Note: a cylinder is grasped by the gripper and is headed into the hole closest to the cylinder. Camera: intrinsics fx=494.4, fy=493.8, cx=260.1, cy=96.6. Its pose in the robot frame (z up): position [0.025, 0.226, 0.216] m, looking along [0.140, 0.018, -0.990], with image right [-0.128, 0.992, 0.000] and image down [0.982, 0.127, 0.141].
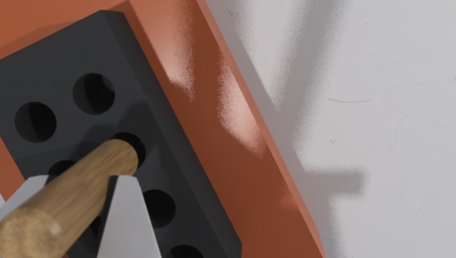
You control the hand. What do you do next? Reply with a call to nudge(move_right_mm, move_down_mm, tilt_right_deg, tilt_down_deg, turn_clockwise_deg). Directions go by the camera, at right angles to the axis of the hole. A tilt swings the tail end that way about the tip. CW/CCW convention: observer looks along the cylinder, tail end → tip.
nudge(0.0, 0.1, 0, 0, 0)
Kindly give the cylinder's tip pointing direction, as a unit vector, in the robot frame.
[0.00, 0.00, -1.00]
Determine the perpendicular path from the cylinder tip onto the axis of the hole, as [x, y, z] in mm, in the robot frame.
[0.0, 0.0, 0.0]
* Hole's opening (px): [125, 152]
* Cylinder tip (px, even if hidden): [117, 159]
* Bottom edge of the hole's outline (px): [125, 172]
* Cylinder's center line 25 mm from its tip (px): [89, 185]
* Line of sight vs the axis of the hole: 20.9°
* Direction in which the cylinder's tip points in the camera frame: [0.00, -0.14, 0.99]
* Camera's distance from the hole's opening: 16.4 cm
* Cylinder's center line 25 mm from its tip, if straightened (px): [89, 185]
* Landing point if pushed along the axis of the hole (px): [125, 152]
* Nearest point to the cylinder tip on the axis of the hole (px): [117, 159]
